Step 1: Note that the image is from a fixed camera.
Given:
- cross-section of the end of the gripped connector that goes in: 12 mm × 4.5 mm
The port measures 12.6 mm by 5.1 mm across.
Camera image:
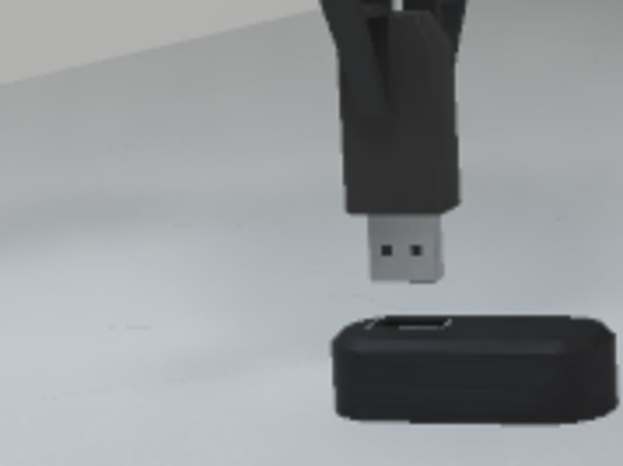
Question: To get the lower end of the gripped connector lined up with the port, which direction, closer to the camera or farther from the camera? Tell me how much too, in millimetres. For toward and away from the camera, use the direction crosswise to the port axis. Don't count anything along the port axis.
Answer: Can't tell exactly from this view: probably between 2.0 mm closer and 10.0 mm farther. I'd look again from closer, or from another side.
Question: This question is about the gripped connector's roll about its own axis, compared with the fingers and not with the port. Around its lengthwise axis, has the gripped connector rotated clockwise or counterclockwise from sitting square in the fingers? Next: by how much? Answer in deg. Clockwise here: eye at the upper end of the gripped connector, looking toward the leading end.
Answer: 17° counterclockwise
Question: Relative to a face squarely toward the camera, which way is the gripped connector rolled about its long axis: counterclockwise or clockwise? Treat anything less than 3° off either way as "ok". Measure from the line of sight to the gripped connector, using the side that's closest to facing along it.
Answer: Clockwise
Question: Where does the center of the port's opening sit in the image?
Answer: (409, 324)
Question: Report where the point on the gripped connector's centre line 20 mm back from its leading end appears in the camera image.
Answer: (401, 163)
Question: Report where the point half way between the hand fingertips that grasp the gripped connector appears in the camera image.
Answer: (405, 109)
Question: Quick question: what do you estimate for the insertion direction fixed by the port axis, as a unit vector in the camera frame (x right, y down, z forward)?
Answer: [0.05, 1.00, 0.05]
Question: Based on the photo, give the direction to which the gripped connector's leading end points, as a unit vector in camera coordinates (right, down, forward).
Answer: [0.05, 1.00, 0.05]
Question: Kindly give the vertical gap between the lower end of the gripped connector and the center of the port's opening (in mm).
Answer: 7.6
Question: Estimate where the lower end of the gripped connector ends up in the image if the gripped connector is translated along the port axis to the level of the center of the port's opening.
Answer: (409, 324)
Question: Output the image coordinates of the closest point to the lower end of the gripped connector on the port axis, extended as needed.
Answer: (406, 280)
